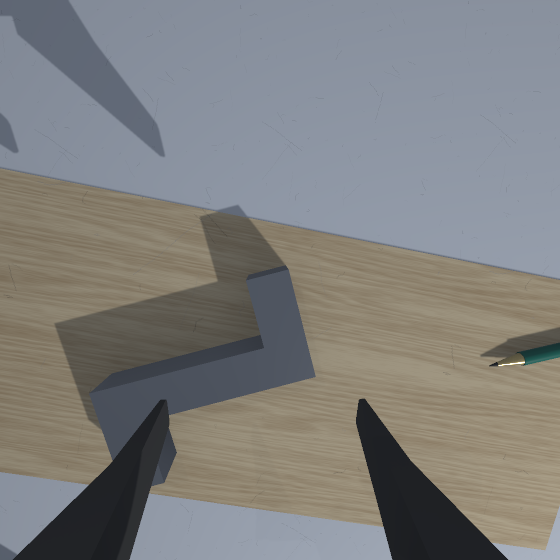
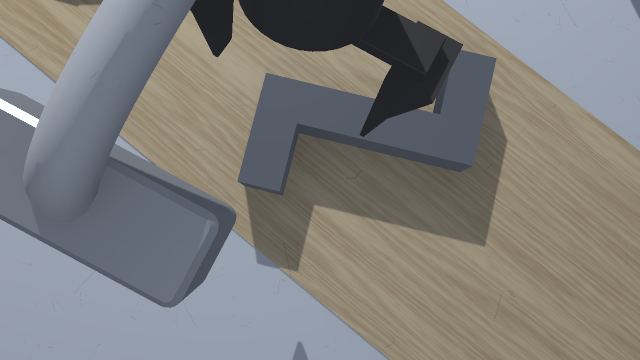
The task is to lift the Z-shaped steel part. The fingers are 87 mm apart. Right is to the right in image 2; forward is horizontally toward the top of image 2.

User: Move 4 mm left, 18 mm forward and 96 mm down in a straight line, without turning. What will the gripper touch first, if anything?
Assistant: The Z-shaped steel part
